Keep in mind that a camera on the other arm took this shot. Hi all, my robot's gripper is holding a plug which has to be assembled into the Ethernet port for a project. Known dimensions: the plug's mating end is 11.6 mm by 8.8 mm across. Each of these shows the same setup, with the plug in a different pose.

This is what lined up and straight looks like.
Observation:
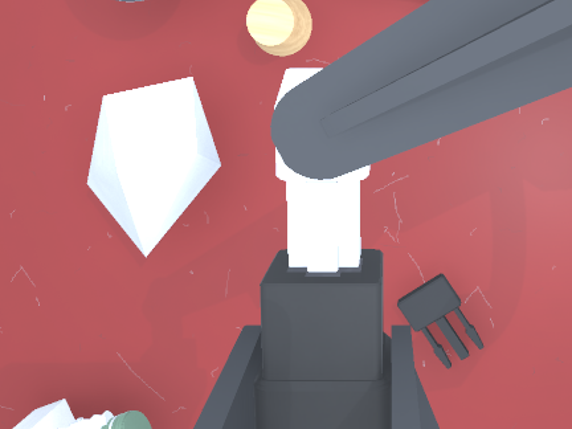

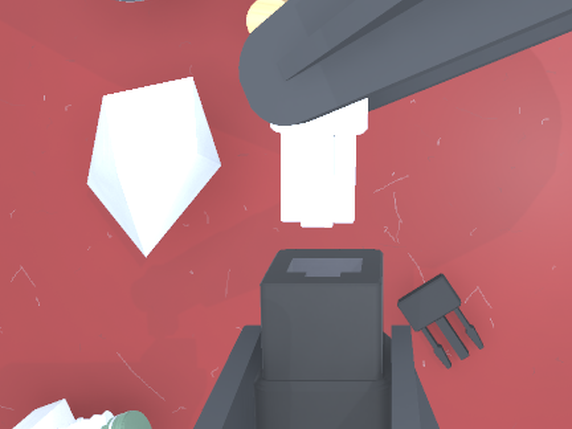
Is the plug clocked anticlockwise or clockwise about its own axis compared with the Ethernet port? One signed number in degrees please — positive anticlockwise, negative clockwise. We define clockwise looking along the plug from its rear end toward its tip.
2

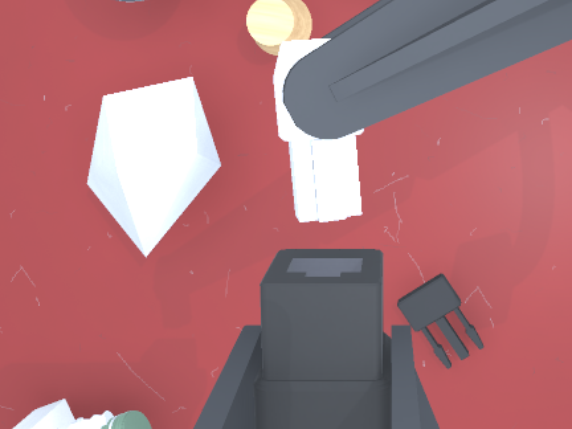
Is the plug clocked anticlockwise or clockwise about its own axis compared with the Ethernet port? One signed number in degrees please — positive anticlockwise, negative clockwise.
14

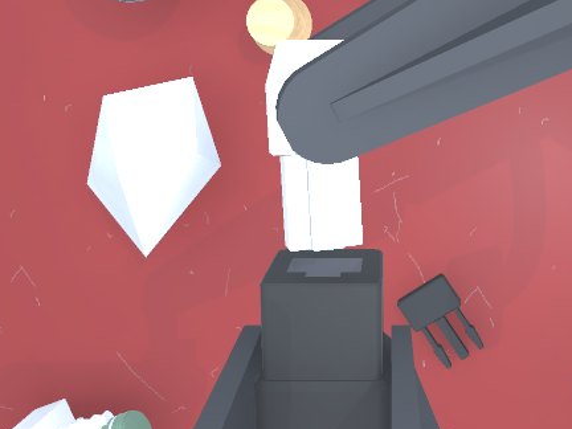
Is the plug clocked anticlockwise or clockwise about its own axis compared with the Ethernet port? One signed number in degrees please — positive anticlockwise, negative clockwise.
15

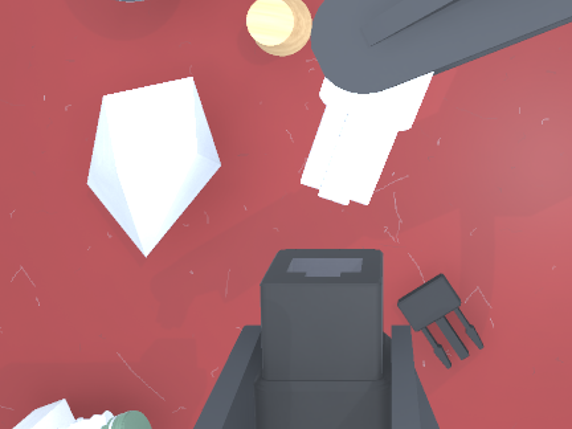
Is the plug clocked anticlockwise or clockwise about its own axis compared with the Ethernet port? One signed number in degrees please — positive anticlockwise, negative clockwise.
2

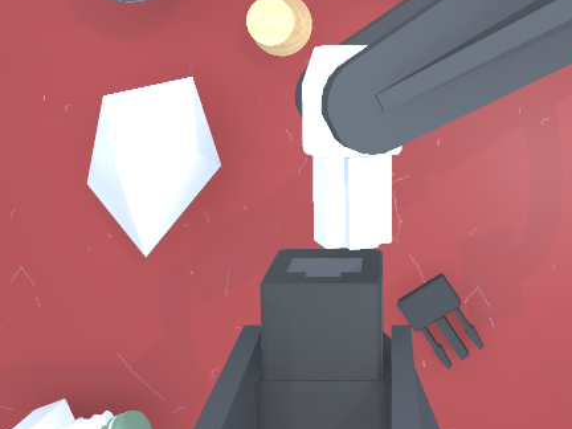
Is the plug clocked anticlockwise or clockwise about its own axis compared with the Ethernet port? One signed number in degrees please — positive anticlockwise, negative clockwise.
23
